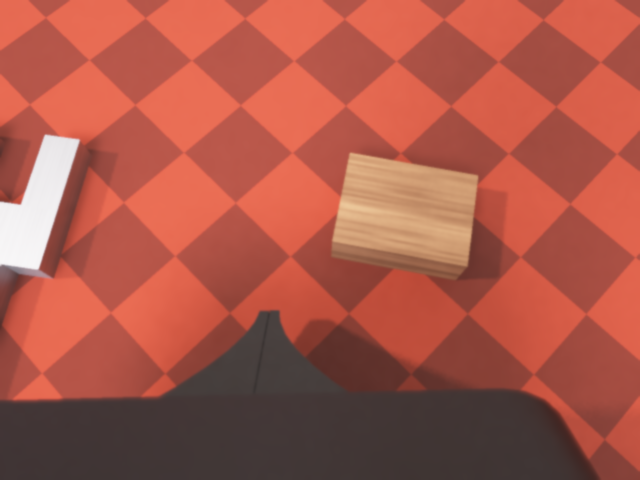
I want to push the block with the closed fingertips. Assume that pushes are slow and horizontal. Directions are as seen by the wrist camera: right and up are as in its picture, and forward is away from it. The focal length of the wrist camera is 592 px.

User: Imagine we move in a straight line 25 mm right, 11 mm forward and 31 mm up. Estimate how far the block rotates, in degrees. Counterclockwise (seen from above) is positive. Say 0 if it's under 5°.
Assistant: -41

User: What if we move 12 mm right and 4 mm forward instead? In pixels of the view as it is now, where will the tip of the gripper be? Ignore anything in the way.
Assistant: [323, 333]

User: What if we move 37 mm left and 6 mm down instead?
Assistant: [110, 362]
